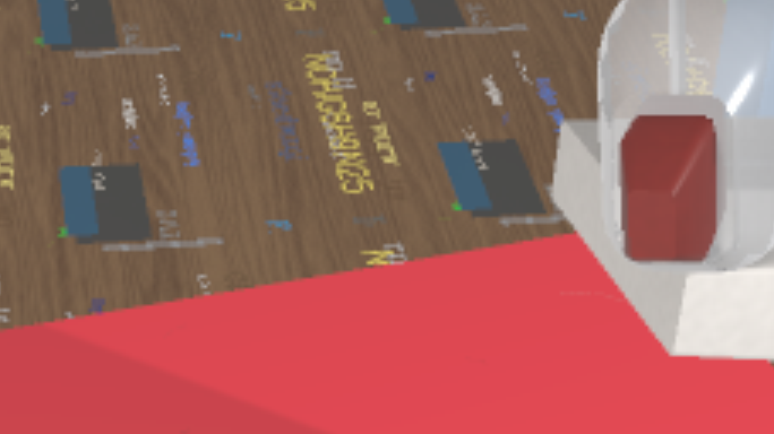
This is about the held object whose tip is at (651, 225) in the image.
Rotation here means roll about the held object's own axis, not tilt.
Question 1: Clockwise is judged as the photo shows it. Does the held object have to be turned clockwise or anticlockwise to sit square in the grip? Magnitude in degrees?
clockwise, 10°
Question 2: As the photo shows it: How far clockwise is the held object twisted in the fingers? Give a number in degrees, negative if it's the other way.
-10
